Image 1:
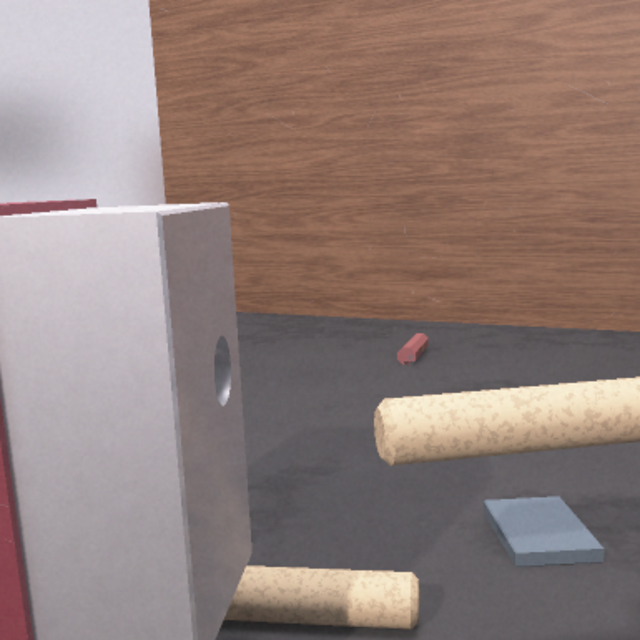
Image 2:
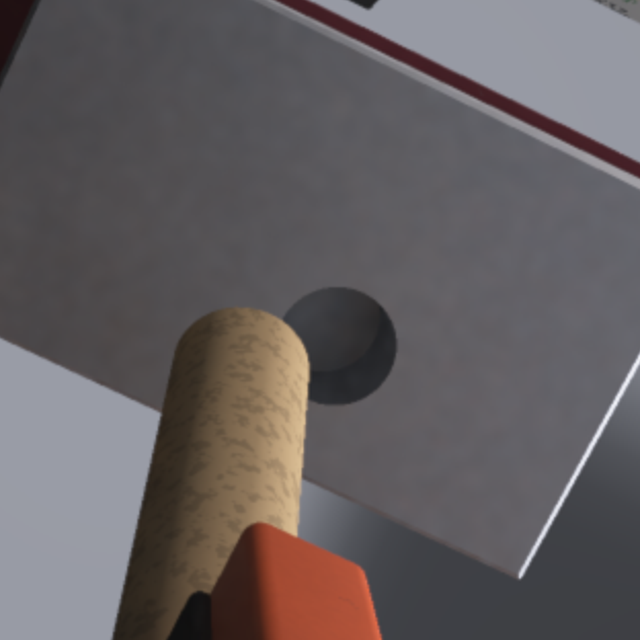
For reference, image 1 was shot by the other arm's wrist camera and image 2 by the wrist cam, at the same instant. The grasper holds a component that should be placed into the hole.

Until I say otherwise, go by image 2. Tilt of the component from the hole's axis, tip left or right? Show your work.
Tip at (241, 361)
30 mm back along its center line: (223, 488)
If it were straight, that would be at (253, 427)
The difference has a component of 29.6 px left
At about 9.55 px/mm, that's 29.6 / 9.55 = 3.1 mm
Its rear end leans asin(3.1 / 30) = 6° that way, so its tip points right
=> right

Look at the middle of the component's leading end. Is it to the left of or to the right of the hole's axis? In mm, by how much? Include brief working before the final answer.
Tip at (241, 361), hole at (335, 346)
Gap along the axis ≈ 37.5 mm
Pushed straight in, it lands at (230, 299)
Its miss has a component of 106.5 px left
Scale that way ≈ 7.17 px/mm
Offset = 106.5 / 7.17 = 14.9 mm
=> 14.9 mm left

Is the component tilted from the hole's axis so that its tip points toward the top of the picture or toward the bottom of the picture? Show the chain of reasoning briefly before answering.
Tip at (241, 361)
30 mm back along its center line: (223, 488)
If it were straight, that would be at (253, 427)
The difference has a component of 63.5 px toward the bottom of the picture
At about 9.19 px/mm, that's 63.5 / 9.19 = 6.9 mm
Its rear end leans asin(6.9 / 30) = 13° that way, so its tip points toward the top of the picture
=> up

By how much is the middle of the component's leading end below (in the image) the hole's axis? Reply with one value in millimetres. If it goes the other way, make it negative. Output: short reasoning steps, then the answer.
Tip at (241, 361), hole at (335, 346)
Gap along the axis ≈ 37.5 mm
Pushed straight in, it lands at (230, 299)
Its miss has a component of 46.8 px toward the top of the picture
Scale that way ≈ 7.01 px/mm
Offset = 46.8 / 7.01 = 6.7 mm
=> -6.7
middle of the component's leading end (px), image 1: (379, 433)
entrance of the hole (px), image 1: (222, 370)
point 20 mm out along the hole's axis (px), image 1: (304, 369)
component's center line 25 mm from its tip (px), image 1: (479, 423)
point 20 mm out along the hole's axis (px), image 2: (350, 380)
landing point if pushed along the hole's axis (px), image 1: (227, 433)
